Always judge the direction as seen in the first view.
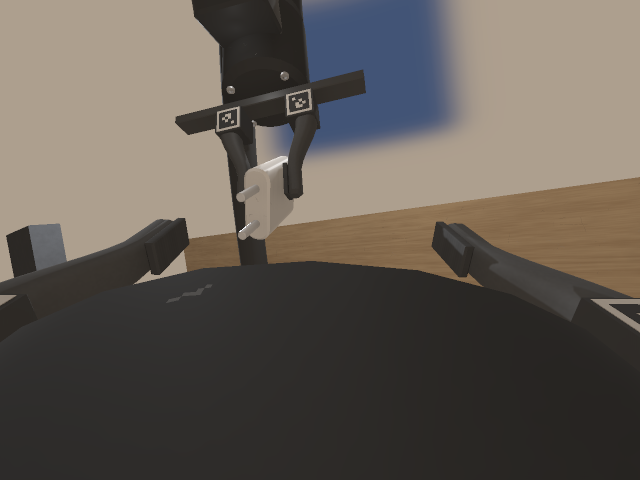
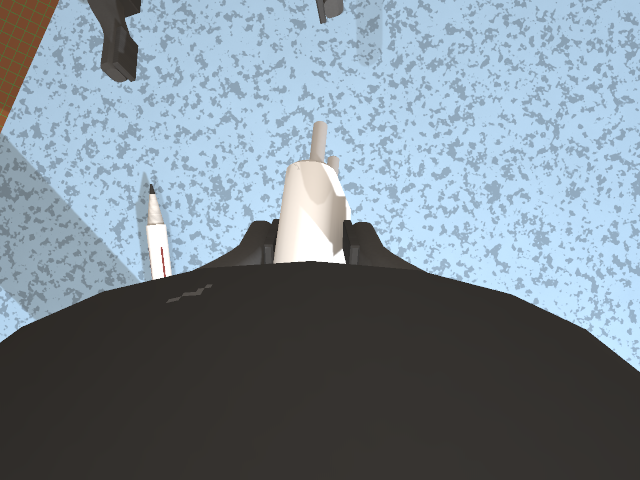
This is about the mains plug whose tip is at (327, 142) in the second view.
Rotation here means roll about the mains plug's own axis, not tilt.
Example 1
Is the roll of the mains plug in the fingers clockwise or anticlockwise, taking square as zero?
Clockwise
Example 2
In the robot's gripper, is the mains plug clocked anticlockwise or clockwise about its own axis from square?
Clockwise
